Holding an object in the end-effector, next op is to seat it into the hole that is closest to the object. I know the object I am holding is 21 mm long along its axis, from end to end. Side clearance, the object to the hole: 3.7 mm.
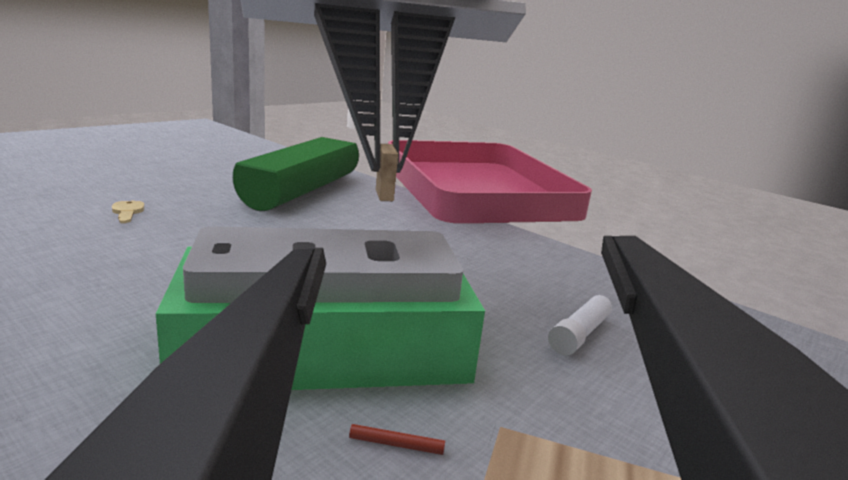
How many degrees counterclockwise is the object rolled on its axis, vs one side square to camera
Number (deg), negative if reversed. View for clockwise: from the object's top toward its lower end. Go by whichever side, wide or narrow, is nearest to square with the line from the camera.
+9
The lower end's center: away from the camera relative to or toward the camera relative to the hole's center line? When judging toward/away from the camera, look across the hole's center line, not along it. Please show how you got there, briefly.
Lower end at (384, 196), hole at (381, 250)
Gap along the axis ≈ 23.6 mm
Pushed straight in, it lands at (380, 248)
Its miss has a component of 1.8 px away from the camera
Scale that way ≈ 0.9 px/mm
Offset = 1.8 / 0.9 = 2.0 mm
Answer: away
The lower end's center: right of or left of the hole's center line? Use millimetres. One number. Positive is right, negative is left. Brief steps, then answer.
Lower end at (384, 196), hole at (381, 250)
Gap along the axis ≈ 23.6 mm
Pushed straight in, it lands at (380, 248)
Its miss has a component of 1.3 px left
Scale that way ≈ 2.34 px/mm
Offset = 1.3 / 2.34 = 0.6 mm
Answer: -0.6
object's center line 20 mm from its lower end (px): (388, 148)
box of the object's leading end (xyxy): [376, 190, 392, 201]
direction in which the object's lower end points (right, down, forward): [-0.10, 0.92, 0.37]
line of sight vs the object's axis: 72°
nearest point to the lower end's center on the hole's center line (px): (385, 197)
